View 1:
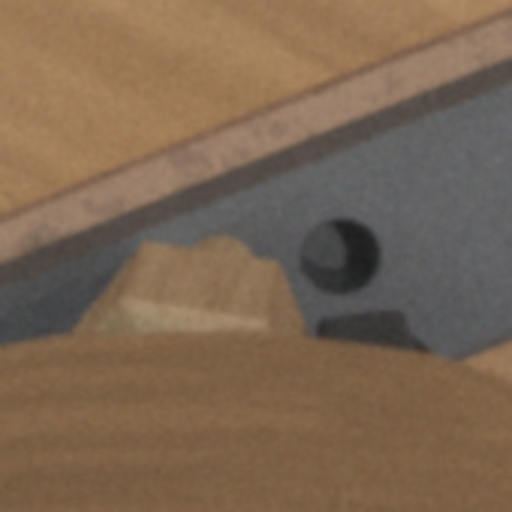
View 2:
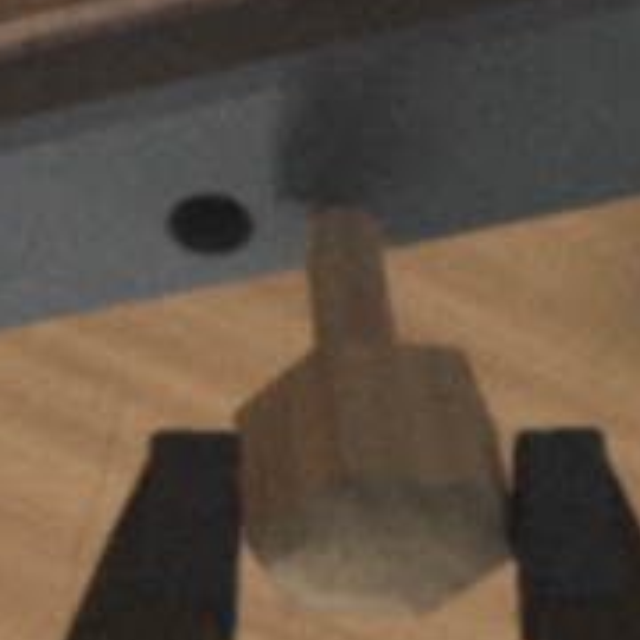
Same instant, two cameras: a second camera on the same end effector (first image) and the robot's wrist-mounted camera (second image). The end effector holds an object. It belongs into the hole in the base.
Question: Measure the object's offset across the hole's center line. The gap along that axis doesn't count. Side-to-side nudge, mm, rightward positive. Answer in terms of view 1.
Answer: 11 mm
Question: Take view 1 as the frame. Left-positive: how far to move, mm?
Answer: -11 mm
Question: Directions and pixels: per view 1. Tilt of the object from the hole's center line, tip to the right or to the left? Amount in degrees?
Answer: 6° right
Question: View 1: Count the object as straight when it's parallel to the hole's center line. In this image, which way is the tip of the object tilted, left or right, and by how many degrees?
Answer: Right, 6 degrees
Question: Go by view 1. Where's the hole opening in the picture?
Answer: [340, 258]
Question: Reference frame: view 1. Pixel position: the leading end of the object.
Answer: [220, 269]
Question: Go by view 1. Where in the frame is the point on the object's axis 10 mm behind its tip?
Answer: [210, 308]
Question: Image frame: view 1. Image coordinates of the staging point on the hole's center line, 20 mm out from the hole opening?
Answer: [361, 336]
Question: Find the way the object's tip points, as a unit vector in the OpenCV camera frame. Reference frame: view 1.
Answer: [0.11, -0.35, 0.93]
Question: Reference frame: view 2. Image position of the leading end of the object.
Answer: [339, 233]
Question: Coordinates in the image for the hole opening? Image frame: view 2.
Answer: [210, 226]
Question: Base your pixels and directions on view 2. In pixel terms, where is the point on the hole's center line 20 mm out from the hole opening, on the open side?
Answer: [197, 403]
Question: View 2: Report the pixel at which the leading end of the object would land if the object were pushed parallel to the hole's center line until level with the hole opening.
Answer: [339, 228]
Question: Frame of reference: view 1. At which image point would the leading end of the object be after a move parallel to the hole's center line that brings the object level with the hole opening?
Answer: [220, 267]
